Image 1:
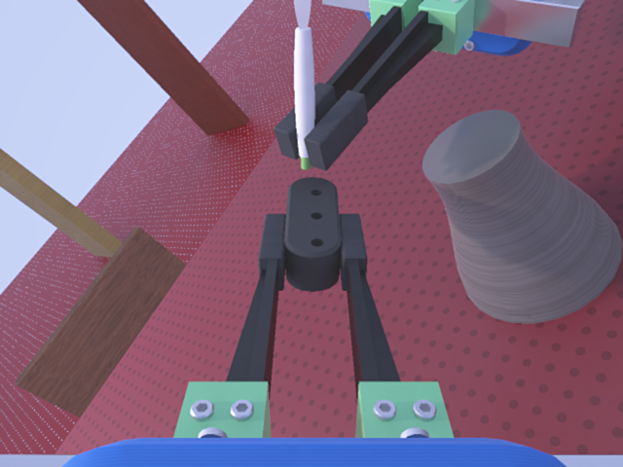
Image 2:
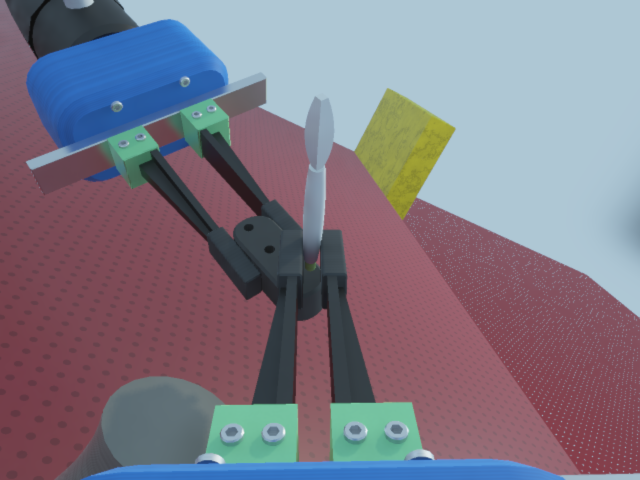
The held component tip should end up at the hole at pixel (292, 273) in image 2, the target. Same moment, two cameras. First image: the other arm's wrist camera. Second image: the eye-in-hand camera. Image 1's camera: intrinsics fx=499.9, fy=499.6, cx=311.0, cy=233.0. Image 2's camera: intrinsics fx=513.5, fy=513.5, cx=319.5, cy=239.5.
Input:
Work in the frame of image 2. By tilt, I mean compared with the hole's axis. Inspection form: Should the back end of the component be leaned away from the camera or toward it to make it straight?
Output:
The back end should be leaned 2° away from the camera.
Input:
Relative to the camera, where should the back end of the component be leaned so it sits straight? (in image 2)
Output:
Away from the camera
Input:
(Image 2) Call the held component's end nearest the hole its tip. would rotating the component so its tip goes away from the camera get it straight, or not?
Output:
no
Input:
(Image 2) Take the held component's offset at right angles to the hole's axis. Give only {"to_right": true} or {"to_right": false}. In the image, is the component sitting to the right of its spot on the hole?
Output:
{"to_right": true}
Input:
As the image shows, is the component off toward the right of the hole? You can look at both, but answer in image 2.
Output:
Yes
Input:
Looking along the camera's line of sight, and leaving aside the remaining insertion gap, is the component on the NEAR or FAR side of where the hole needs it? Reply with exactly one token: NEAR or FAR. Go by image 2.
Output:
NEAR
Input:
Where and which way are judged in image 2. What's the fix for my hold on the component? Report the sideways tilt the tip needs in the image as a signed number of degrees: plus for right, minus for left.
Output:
3°
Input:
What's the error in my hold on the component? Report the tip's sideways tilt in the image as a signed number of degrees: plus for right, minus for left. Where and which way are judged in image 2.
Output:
-3°
